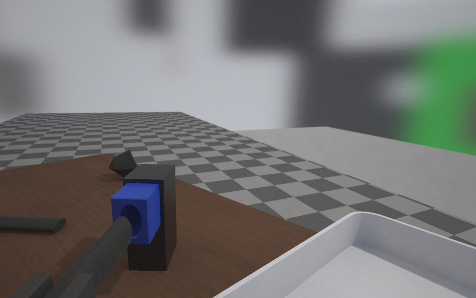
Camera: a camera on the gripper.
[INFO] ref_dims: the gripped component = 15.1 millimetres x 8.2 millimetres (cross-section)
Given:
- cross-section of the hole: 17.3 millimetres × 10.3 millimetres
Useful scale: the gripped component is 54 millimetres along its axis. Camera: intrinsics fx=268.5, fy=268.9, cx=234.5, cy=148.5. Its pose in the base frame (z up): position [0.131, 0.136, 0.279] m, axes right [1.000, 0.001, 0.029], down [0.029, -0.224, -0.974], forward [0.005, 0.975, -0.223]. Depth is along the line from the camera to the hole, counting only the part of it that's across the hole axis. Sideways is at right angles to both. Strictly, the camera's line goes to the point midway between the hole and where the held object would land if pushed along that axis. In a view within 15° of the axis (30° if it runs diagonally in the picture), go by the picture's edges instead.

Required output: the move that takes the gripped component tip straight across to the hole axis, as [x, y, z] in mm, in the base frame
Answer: [-0.1, 0.0, 0.2]

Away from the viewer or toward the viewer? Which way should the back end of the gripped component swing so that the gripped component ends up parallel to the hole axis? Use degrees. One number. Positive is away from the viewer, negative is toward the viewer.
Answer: 0

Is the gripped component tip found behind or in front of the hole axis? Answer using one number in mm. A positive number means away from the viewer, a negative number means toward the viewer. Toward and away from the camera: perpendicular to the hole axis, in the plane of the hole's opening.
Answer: 0

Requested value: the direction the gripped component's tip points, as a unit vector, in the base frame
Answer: [0.01, 1.00, -0.01]

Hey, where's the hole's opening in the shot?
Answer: [130, 221]

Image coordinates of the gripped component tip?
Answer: [123, 230]

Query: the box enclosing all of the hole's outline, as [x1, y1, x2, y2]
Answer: [119, 205, 140, 237]

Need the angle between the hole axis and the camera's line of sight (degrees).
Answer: 34°

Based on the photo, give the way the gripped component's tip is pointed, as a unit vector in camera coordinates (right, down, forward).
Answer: [0.01, -0.22, 0.98]

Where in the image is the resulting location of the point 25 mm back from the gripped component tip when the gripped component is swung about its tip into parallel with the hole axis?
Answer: [96, 265]

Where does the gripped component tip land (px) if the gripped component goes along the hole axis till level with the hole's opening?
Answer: [130, 222]

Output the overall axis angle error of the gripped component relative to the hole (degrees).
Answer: 1°

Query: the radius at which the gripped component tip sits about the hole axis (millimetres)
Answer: 0 mm
